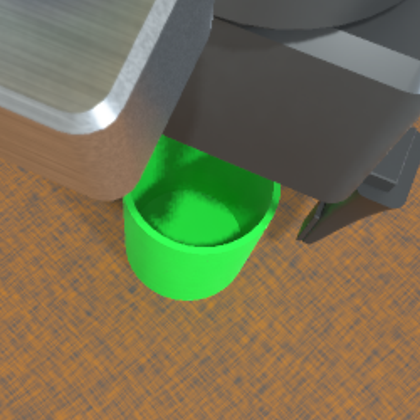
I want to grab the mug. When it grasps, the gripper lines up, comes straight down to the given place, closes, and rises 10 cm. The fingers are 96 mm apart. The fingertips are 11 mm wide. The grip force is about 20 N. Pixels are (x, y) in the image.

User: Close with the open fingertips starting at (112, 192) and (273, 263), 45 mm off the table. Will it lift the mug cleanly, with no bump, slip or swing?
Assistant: Yes
